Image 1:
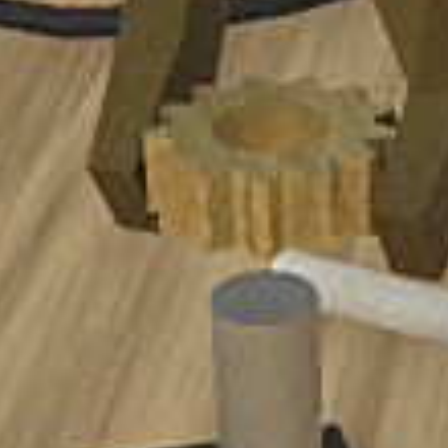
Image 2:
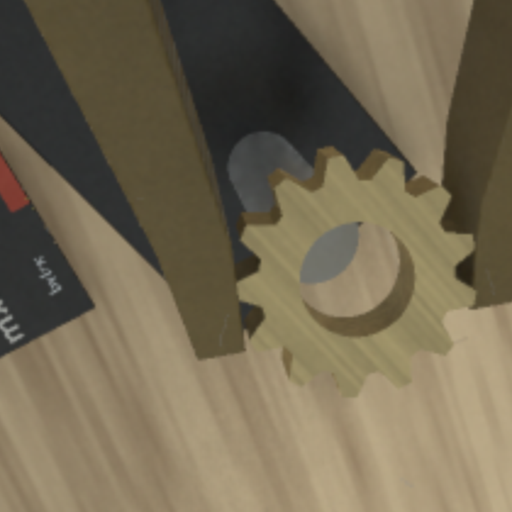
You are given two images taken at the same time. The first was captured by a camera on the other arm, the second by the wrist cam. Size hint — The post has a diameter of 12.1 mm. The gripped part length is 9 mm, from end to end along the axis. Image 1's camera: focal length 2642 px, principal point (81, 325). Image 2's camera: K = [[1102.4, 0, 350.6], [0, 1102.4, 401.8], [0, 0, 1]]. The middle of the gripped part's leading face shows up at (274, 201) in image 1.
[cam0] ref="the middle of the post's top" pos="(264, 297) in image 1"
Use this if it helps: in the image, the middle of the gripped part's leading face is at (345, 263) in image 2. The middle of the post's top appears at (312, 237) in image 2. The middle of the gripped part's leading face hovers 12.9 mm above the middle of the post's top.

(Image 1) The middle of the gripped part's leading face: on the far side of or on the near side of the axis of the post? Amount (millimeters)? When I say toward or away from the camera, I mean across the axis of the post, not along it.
1 mm to the near side
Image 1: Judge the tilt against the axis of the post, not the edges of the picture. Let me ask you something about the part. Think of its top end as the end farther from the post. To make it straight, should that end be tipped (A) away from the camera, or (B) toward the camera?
B
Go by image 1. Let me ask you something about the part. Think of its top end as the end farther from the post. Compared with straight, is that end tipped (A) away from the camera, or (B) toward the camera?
A
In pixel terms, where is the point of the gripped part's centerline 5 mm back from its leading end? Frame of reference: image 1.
(272, 159)
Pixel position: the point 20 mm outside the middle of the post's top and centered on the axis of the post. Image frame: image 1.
(258, 139)
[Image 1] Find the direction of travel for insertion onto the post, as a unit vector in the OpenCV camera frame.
[0.07, 0.84, 0.53]
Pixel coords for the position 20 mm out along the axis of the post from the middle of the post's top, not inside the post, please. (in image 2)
(341, 278)
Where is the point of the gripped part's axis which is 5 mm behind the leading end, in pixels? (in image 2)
(352, 272)
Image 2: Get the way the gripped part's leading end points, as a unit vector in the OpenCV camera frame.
[-0.16, -0.32, 0.93]
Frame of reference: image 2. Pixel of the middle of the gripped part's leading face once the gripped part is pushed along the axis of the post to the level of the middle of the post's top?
(326, 239)
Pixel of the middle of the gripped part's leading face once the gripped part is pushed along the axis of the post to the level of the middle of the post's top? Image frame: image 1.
(277, 302)
